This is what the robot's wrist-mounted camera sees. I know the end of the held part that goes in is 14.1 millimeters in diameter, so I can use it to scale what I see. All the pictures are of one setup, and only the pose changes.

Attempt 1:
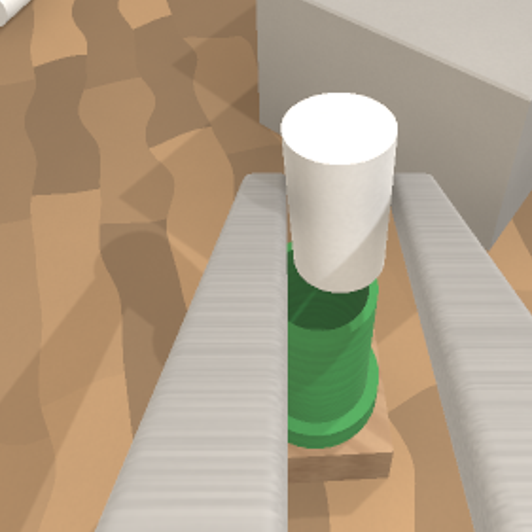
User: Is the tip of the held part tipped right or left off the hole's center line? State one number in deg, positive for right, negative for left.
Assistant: +2.8
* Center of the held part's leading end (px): [339, 256]

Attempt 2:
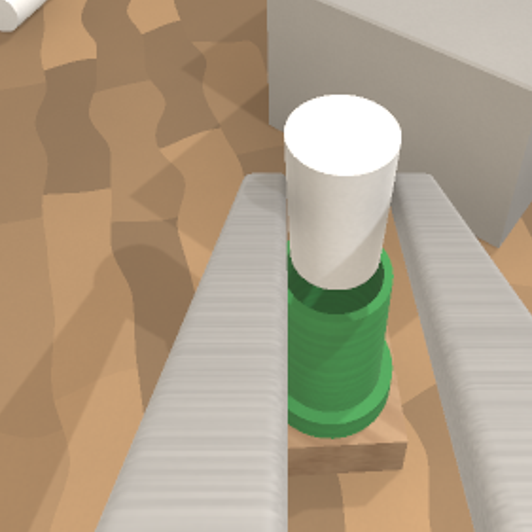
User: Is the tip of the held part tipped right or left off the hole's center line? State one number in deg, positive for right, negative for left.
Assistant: 0.0
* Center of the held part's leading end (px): [335, 252]

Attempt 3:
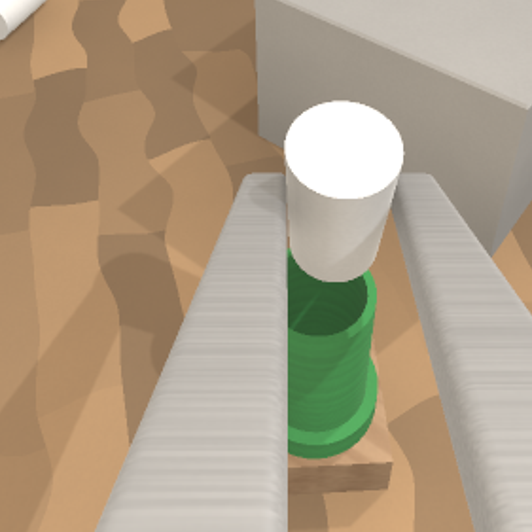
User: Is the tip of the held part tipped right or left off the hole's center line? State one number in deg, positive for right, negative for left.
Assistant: -1.3
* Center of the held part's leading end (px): [333, 241]

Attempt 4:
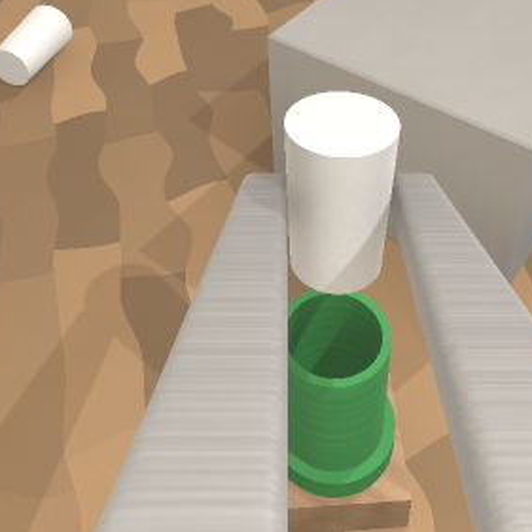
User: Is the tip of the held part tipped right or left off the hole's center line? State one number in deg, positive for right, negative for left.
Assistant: -1.2
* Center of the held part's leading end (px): [335, 259]

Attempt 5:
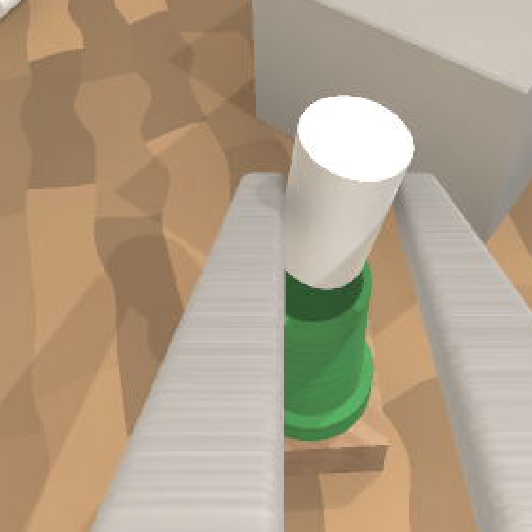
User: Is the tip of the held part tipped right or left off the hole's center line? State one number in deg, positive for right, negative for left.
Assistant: -9.2
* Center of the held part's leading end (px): [320, 249]

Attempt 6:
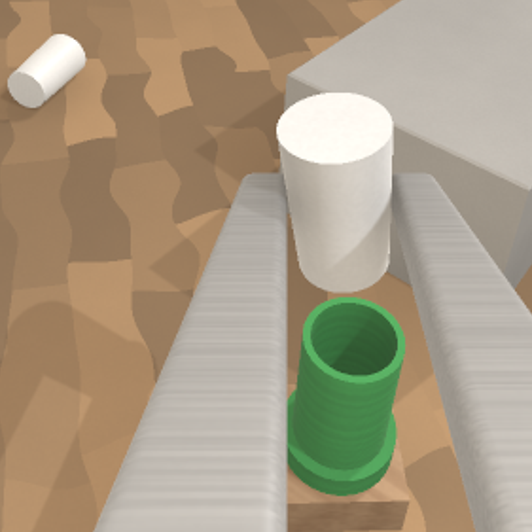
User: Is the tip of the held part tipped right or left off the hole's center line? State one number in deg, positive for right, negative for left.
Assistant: +8.6
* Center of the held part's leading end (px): [343, 257]

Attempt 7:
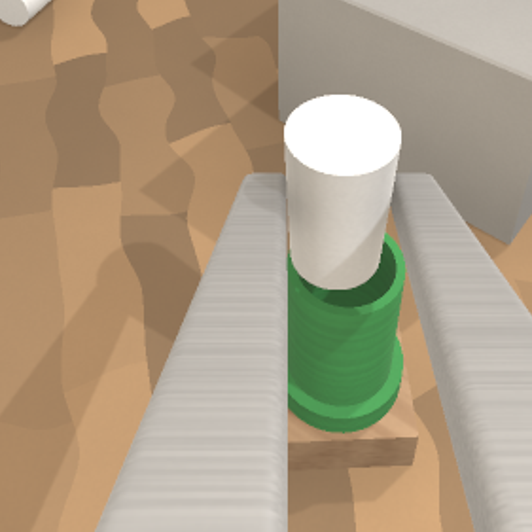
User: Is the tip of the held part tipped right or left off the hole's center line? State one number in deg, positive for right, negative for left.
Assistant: 0.0
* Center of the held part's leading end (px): [335, 252]

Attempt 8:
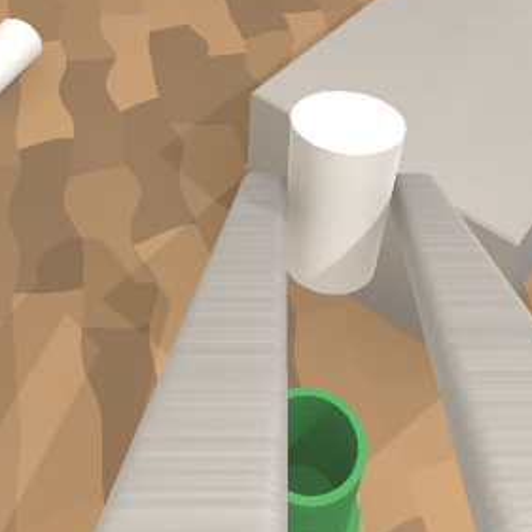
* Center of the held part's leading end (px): [329, 260]
